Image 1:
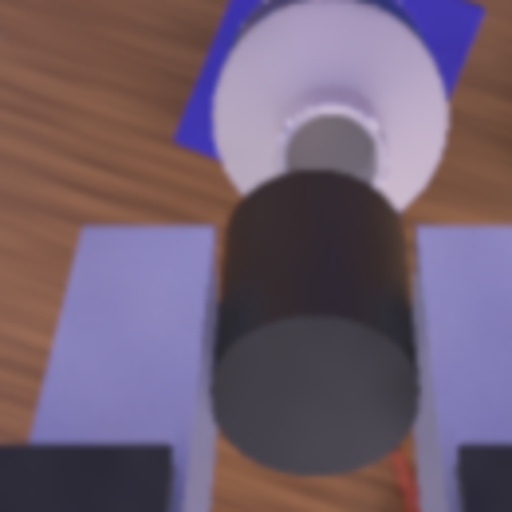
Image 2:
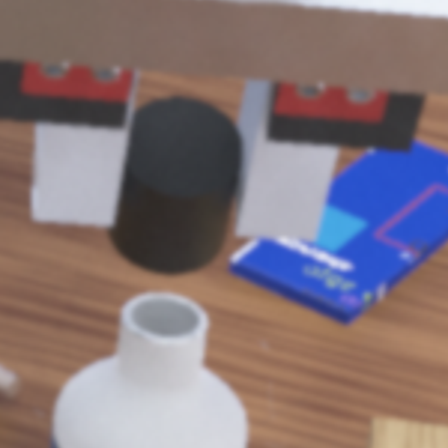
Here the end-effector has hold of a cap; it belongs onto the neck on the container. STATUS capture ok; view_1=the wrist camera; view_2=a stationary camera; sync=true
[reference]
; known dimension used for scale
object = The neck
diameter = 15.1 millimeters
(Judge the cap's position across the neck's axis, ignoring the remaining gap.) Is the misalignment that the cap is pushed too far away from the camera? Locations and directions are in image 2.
No
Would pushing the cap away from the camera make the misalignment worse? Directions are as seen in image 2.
No
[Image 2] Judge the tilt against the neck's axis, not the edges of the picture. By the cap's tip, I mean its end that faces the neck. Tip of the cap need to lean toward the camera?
Yes
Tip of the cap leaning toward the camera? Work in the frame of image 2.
No
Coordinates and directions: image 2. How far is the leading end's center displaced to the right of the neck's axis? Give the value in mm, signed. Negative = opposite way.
-1.8
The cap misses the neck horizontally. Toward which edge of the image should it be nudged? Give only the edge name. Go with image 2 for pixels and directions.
right
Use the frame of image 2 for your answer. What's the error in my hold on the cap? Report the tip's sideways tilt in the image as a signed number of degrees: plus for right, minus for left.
-2°
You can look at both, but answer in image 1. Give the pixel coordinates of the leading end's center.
(314, 242)
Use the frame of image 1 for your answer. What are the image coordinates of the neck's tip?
(331, 160)
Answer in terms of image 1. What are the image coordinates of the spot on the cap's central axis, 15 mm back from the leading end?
(314, 338)
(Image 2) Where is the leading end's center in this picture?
(166, 226)
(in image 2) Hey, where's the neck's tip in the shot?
(164, 317)
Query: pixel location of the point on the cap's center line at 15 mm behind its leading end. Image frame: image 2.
(176, 175)
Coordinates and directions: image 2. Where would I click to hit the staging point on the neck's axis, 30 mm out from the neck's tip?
(183, 174)
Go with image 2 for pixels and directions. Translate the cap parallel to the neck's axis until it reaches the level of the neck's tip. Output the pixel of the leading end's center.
(153, 327)
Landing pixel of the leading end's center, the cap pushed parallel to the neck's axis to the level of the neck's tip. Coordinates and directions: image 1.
(315, 187)
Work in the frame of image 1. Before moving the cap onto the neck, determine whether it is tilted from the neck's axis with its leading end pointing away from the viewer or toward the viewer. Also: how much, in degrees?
toward, 21°
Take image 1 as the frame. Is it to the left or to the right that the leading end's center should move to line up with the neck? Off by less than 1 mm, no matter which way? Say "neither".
right
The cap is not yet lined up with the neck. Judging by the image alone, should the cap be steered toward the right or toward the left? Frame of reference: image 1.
Toward the right
